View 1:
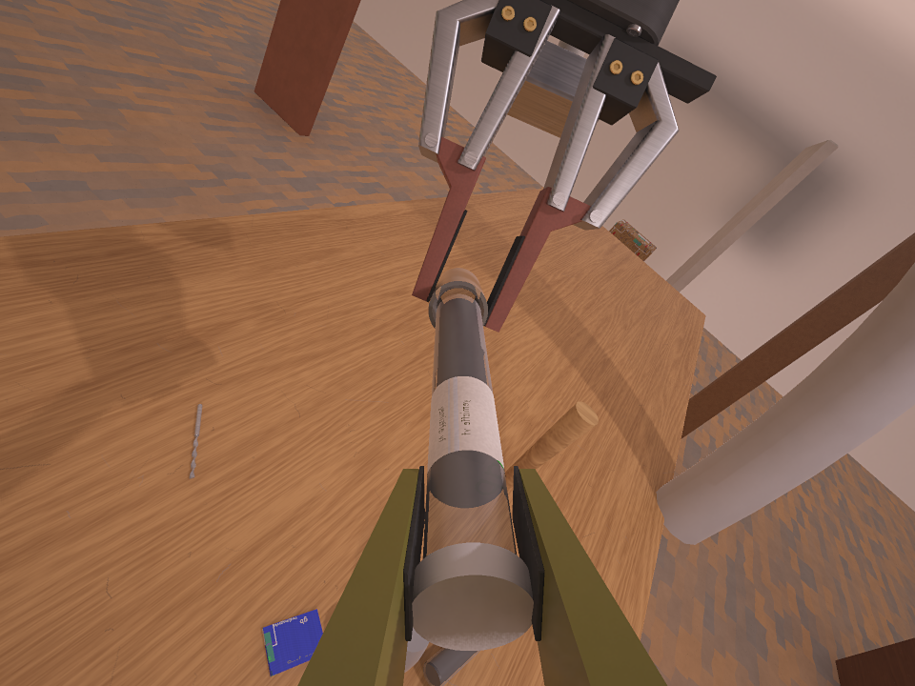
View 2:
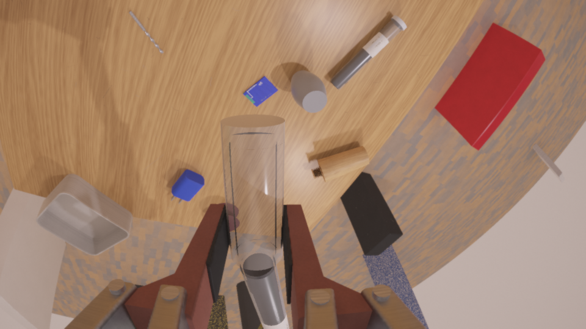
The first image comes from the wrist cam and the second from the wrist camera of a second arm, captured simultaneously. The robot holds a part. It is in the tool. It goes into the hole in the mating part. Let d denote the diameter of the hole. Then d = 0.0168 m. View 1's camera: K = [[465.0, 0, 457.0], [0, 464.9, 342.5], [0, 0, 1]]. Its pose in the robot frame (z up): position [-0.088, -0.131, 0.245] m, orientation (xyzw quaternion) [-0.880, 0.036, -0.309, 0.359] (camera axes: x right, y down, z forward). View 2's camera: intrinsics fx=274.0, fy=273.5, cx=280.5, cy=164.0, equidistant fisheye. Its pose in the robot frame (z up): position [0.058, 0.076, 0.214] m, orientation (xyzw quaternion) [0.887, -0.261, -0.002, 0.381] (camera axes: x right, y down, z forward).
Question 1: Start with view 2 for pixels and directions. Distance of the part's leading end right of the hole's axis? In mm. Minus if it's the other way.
0.1
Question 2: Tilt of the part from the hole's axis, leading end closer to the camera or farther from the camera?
Closer
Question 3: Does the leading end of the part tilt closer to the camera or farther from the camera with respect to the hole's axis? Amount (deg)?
12.5° closer
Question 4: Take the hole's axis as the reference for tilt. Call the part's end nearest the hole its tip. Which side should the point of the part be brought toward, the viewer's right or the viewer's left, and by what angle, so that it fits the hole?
The viewer's right, 7.6°
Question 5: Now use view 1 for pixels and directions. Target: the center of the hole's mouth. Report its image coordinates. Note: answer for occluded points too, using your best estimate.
(458,310)
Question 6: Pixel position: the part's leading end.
(458,313)
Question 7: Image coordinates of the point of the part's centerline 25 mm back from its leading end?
(460,347)
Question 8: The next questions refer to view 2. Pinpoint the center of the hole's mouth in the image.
(256,253)
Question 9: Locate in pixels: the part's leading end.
(257,262)
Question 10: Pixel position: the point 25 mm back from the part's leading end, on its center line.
(265,290)
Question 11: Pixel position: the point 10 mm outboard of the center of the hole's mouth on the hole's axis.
(257,269)
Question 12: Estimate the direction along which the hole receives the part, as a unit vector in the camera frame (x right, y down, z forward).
[0.01, -0.93, -0.36]
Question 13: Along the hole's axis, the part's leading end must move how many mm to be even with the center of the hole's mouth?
5.7 mm
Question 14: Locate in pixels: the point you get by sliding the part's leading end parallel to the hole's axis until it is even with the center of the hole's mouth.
(256,253)
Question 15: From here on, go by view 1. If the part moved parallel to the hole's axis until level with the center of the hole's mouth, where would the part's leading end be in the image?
(458,311)
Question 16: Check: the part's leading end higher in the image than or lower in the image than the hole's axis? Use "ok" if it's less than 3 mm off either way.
ok
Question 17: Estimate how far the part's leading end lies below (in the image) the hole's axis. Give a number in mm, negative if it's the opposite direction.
0.0
